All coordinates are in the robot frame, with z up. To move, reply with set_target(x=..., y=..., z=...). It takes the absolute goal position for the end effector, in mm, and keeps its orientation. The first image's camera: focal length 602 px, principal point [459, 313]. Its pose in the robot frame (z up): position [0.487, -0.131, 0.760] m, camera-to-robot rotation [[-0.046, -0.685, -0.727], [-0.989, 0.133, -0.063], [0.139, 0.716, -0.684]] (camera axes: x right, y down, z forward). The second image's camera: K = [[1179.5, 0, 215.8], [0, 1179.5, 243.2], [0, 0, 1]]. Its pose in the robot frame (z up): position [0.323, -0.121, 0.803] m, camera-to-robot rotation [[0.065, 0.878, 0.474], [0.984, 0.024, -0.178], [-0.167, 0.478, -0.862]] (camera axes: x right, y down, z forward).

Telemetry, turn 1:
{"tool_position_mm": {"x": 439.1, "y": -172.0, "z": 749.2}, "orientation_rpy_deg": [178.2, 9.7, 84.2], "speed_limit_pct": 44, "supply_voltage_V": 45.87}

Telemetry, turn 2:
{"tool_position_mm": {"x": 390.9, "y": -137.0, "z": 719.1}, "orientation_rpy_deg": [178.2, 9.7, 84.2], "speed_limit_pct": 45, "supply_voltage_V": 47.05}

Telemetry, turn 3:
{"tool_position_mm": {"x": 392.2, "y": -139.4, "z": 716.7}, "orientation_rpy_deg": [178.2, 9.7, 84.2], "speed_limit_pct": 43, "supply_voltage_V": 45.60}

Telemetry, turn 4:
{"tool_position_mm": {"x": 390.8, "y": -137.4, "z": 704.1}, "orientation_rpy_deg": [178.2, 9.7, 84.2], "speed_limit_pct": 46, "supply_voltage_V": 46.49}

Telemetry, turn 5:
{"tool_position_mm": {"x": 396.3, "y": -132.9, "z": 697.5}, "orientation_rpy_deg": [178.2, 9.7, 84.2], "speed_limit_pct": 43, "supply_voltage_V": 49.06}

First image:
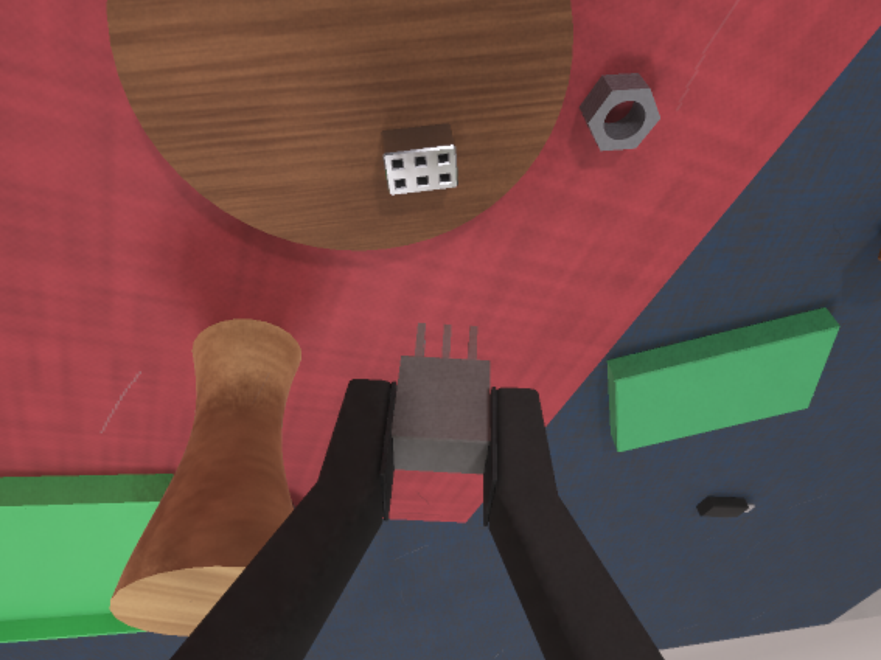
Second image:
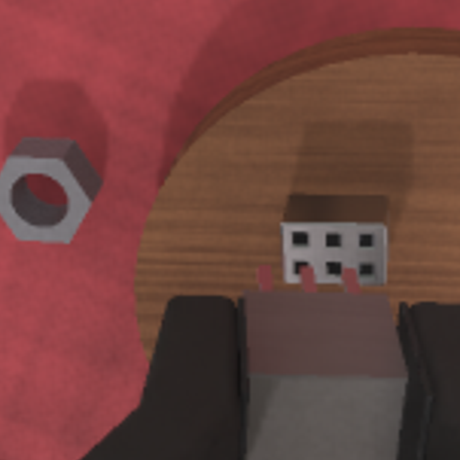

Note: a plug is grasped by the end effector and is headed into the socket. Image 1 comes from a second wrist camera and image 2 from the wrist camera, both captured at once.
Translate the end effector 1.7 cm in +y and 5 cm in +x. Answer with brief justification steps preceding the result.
Now at {"x": 396.3, "y": -132.9, "z": 697.5}
Move by {"x": 50.0, "y": 17.0, "z": 0.0}
x: 396.3 + 50.0 = 446.3
y: -132.9 + 17.0 = -115.9
z: 697.5 + 0.0 = 697.5
Final answer: set_target(x=446.3, y=-115.9, z=697.5)
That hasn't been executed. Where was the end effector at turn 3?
{"x": 392.2, "y": -139.4, "z": 716.7}
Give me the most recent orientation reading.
[178.2, 9.7, 84.2]
